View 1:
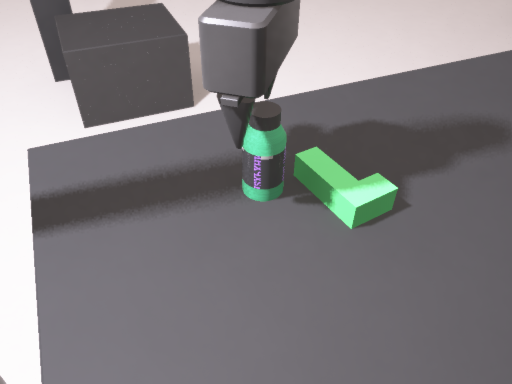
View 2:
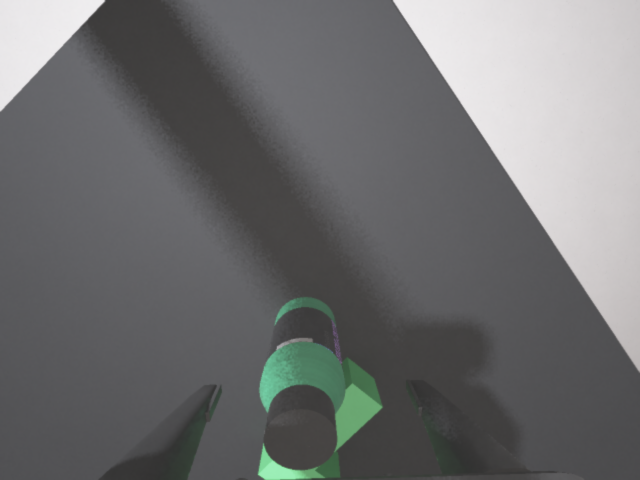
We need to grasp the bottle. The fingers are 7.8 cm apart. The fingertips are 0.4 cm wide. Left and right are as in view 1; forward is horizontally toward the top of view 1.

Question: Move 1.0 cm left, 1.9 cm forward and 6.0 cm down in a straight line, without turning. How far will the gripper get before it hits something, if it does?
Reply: About 3.7 cm
